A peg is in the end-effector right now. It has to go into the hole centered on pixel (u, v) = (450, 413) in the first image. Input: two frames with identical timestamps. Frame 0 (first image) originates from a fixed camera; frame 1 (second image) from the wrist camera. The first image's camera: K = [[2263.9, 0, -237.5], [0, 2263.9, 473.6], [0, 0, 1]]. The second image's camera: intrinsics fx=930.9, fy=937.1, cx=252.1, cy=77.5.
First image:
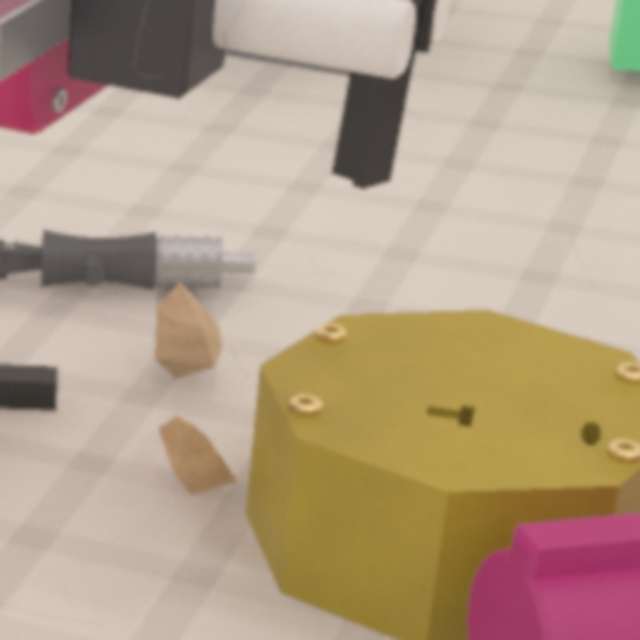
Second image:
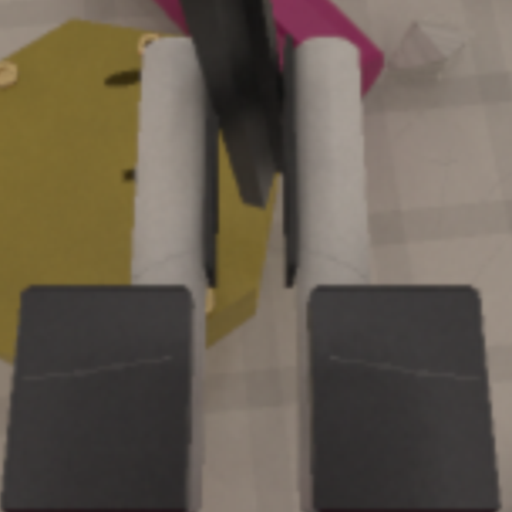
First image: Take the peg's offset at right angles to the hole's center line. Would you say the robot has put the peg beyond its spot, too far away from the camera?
No

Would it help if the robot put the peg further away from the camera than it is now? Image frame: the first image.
Yes

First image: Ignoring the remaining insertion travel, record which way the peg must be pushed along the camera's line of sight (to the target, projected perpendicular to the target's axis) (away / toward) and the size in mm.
Away, 20.7 mm

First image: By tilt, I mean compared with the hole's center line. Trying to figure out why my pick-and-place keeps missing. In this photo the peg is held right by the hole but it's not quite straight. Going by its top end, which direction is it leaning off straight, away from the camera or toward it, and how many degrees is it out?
Away from the camera, 4°

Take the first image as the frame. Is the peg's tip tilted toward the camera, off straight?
Yes.

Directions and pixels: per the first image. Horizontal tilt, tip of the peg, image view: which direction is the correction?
Right

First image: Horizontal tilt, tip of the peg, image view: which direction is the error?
Left

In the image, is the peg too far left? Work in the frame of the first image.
Yes
